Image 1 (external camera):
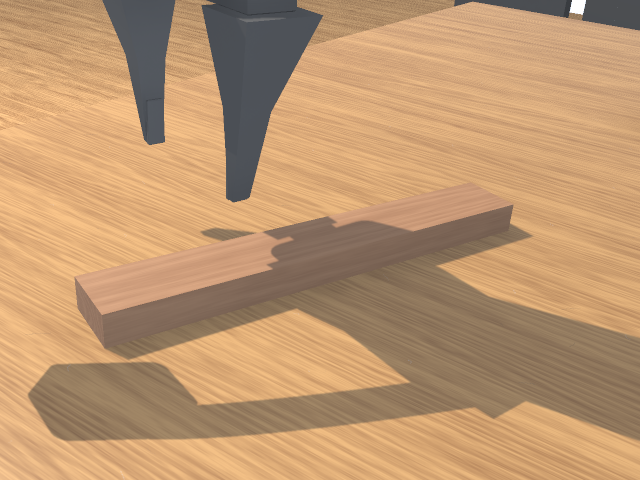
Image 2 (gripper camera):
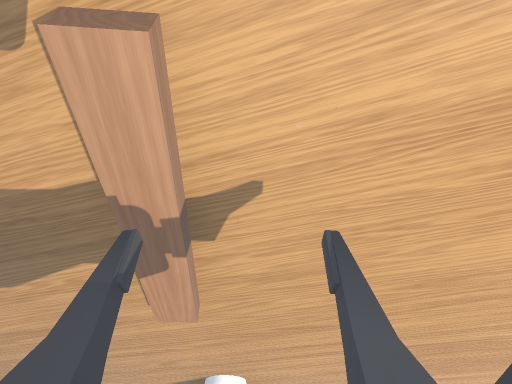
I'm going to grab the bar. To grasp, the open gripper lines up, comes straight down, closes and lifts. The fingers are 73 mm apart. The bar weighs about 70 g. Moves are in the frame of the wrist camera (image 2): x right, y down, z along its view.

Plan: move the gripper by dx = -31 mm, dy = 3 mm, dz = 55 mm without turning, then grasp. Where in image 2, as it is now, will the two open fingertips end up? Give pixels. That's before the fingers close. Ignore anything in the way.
[120, 227] and [248, 228]

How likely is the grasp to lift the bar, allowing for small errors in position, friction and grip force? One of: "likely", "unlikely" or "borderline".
likely

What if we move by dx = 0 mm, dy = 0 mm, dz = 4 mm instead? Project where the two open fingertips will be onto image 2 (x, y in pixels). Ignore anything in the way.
[144, 233] and [320, 234]

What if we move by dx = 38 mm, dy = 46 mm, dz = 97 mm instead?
[244, 281] and [348, 282]

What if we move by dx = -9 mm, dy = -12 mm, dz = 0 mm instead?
[117, 204] and [299, 204]

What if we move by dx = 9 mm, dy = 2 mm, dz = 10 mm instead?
[168, 237] and [338, 238]

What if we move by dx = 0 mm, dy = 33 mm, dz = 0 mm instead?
[140, 316] and [322, 316]

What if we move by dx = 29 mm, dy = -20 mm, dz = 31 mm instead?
[220, 185] and [367, 186]

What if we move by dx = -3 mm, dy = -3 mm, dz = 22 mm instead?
[150, 222] and [306, 223]

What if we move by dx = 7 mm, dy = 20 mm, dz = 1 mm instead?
[158, 283] and [339, 284]
